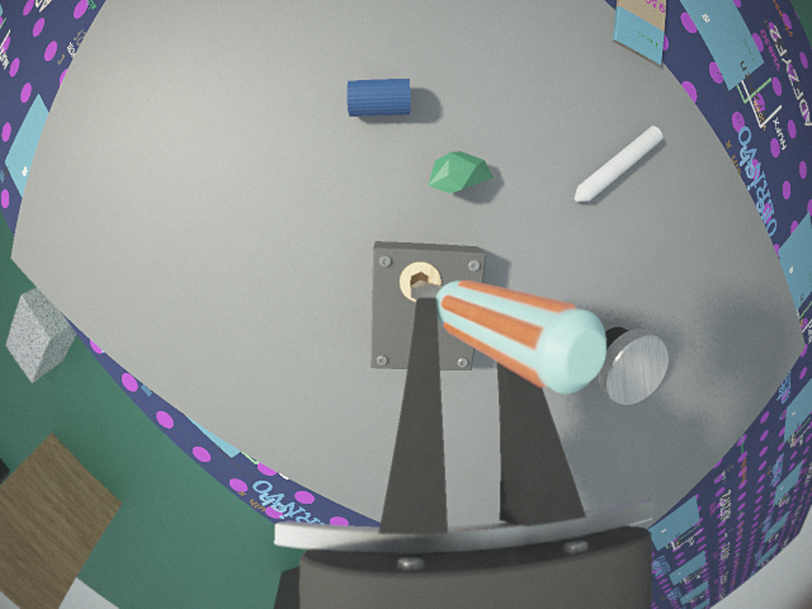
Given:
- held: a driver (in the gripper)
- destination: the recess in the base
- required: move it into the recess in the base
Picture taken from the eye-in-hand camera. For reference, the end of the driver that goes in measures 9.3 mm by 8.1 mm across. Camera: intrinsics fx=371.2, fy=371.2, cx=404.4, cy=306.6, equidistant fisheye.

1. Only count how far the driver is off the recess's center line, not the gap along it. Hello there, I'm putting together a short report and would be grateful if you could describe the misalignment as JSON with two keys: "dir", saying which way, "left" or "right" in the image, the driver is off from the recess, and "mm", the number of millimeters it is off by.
{"dir": "left", "mm": 1}
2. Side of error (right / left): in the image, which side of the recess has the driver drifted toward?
Left
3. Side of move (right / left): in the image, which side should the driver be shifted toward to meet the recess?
Right
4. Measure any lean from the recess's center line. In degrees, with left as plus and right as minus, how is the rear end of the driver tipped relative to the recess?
-15.8°
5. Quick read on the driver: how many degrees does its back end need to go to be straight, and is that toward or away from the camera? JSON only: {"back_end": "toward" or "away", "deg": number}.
{"back_end": "away", "deg": 7.1}
